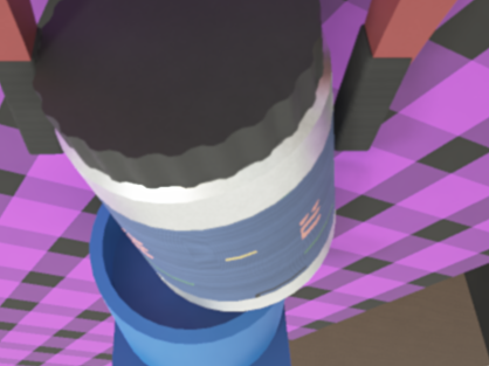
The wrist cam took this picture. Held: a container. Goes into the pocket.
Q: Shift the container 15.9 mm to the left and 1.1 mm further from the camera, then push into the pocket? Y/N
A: No. Swing the container's back end 9 deg to the right, pivoting on its leading end. Then make that move, and guide it straight in.
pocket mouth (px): (191, 238)
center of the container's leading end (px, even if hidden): (236, 216)
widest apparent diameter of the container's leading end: 179 px
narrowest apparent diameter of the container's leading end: 162 px
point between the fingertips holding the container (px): (199, 137)
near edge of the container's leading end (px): (244, 305)
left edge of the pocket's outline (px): (102, 243)
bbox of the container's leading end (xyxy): [151, 141, 328, 306]
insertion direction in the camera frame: [0.06, 0.57, 0.82]
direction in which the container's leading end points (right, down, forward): [0.22, 0.54, 0.81]

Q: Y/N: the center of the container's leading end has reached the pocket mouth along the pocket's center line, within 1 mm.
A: no
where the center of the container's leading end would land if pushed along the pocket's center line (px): (236, 238)
